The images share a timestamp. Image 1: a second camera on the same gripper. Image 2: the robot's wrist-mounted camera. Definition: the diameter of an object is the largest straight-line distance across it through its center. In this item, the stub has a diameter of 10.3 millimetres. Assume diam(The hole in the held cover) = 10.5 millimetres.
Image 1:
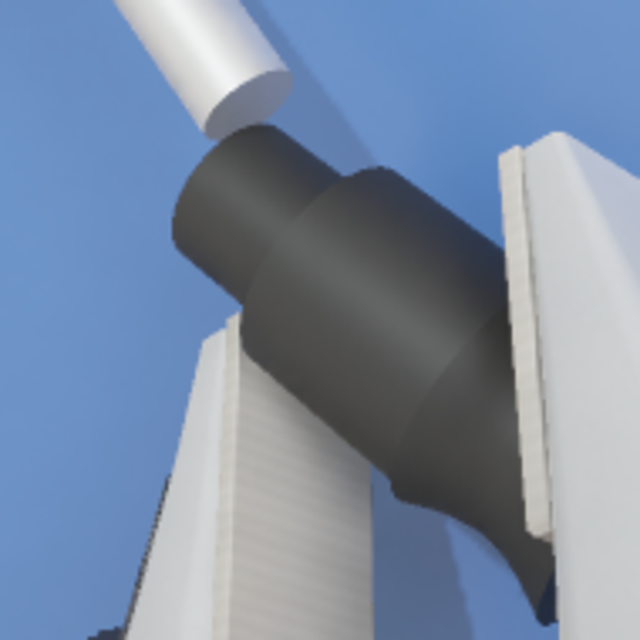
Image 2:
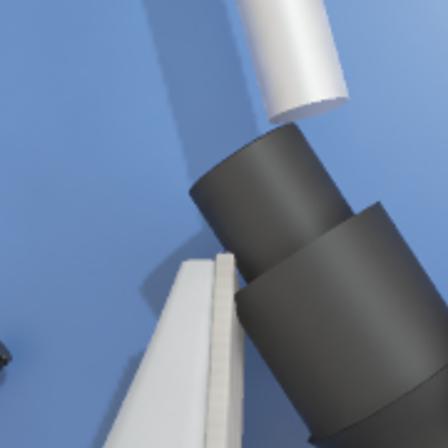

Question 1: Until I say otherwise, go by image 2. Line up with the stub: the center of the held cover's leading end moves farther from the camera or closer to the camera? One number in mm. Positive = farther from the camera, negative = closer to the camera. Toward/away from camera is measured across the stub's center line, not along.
-2.4
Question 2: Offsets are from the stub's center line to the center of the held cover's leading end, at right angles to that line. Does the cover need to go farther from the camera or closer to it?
Closer to the camera, by 2.4 mm.
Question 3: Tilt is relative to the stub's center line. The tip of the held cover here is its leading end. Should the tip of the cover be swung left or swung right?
It should be swung right.
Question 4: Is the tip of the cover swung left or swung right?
It's swung left.
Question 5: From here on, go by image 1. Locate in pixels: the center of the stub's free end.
[249, 106]
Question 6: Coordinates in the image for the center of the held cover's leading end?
[229, 190]
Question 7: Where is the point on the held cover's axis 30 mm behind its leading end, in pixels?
[449, 365]
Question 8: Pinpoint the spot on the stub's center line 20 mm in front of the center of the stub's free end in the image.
[362, 268]
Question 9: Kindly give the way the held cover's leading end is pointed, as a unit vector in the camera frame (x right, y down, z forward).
[-0.68, -0.55, 0.48]
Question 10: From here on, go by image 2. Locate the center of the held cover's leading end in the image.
[241, 157]
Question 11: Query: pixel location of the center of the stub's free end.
[308, 110]
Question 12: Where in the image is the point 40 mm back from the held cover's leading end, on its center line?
[415, 426]
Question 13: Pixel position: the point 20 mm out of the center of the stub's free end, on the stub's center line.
[351, 268]
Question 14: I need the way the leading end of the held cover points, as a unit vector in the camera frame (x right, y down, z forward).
[-0.54, -0.84, 0.04]
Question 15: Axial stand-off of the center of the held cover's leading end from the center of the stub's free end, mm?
3.0 mm
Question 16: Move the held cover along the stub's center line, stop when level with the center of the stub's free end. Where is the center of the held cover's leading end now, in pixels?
[235, 134]
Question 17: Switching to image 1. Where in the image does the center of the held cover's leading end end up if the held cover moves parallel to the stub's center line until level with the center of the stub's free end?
[214, 168]
